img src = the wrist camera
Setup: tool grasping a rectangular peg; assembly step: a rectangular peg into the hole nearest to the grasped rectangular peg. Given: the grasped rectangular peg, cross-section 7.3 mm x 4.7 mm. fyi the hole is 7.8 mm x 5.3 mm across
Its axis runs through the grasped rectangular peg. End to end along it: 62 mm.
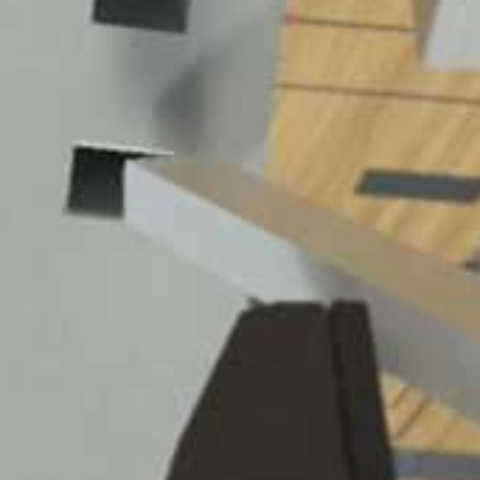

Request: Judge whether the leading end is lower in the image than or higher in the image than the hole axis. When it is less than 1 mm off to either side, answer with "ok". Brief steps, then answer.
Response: Leading end at [166, 186], hole at [118, 183]
Gap along the axis ≈ 3.2 mm
Pushed straight in, it lands at [159, 176]
Its miss has a component of 5.8 px toward the top of the picture
Scale that way ≈ 12.38 px/mm
Offset = 5.8 / 12.38 = 0.5 mm
Answer: ok
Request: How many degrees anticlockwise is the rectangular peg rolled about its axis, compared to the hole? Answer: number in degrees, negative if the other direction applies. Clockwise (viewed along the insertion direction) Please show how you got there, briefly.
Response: Across its leading end, its midline runs from [166, 216] to [167, 156]
Matched to the hole, that would run from [163, 216] to [170, 156]
So it's rolled about 7° anticlockwise
Answer: 7
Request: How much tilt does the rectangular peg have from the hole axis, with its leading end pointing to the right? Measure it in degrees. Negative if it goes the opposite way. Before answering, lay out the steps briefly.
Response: Leading end at [166, 186]
30 mm back along its center line: [394, 302]
If it were straight, that would be at [253, 313]
The difference has a component of 146.6 px to the right
At about 15.97 px/mm, that's 146.6 / 15.97 = 9.2 mm
Its tail end leans asin(9.2 / 30) = 18° that way, so its leading end points to the left
Answer: -18
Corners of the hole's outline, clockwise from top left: [74, 145], [170, 156], [162, 220], [66, 210]
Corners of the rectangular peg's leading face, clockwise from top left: [125, 160], [207, 153], [206, 212], [124, 220]
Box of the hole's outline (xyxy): [66, 145, 170, 220]
